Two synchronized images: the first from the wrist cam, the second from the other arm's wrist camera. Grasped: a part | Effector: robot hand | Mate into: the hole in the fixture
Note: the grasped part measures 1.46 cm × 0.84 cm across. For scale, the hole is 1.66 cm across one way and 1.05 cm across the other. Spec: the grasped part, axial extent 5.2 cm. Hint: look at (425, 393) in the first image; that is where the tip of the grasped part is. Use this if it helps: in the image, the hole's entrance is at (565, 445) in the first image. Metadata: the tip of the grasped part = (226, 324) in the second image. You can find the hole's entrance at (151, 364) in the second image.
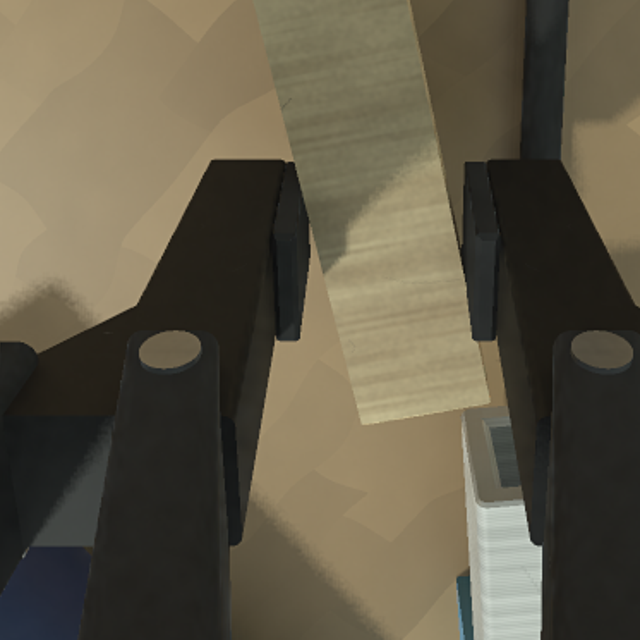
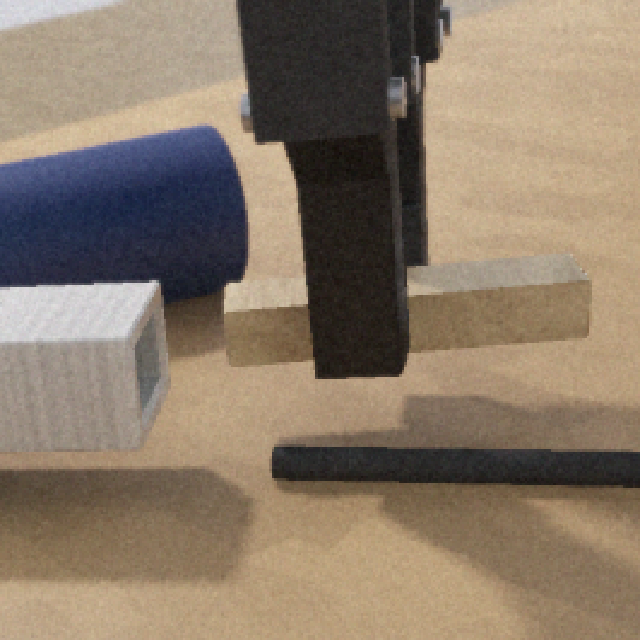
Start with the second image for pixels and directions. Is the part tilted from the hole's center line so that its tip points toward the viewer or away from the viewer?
toward
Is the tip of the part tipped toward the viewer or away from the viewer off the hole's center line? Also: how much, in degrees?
7 degrees toward
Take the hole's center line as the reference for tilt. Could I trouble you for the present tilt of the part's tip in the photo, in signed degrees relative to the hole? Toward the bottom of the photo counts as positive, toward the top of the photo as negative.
+3°
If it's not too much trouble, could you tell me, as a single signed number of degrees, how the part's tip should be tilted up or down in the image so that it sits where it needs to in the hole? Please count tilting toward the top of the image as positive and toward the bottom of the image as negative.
+3°
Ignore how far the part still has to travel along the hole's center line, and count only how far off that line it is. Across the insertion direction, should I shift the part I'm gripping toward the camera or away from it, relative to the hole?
I should shift it toward the camera.
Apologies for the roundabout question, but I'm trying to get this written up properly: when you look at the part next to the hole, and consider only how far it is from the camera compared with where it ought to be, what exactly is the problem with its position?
It's too far from the camera
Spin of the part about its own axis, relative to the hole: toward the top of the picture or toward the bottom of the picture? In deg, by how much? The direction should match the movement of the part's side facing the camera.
2 degrees up
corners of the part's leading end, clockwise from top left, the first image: (369, 384), (480, 364), (485, 404), (368, 424)
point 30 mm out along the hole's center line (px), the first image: (560, 214)
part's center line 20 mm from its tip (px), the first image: (390, 242)
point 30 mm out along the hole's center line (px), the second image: (362, 358)
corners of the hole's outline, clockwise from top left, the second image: (158, 308), (166, 376), (144, 422), (135, 351)
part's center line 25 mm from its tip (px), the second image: (393, 310)
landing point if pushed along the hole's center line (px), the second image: (172, 326)
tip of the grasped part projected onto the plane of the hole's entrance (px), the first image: (429, 454)
